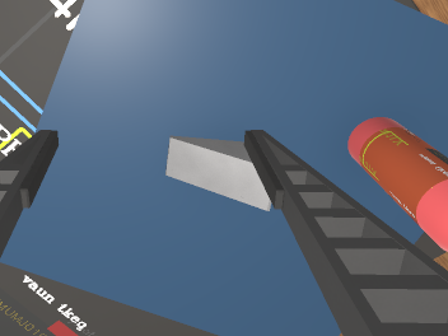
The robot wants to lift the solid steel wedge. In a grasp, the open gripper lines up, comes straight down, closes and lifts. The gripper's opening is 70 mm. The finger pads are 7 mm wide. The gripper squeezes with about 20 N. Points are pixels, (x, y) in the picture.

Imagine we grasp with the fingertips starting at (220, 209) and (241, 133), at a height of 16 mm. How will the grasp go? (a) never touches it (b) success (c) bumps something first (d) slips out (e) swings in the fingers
b
